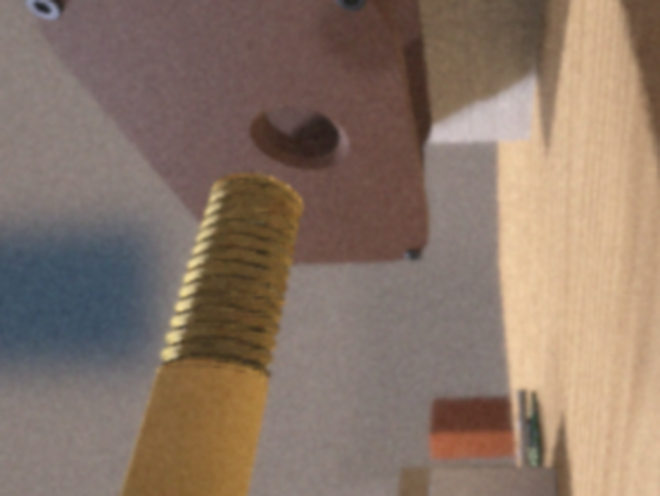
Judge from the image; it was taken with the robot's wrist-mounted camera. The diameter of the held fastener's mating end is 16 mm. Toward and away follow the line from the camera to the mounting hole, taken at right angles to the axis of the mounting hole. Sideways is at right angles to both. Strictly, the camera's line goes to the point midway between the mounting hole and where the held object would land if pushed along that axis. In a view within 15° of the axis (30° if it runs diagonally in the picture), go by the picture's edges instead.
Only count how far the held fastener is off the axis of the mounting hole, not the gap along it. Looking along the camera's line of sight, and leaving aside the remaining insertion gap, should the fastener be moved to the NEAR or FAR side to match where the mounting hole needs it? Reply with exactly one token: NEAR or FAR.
FAR
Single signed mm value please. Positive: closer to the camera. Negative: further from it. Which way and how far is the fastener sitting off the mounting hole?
7.6
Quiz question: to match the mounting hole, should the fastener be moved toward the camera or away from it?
Away from it
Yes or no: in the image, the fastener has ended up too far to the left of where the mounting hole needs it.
Yes
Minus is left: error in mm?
-5.4 mm
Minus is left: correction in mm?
5.4 mm
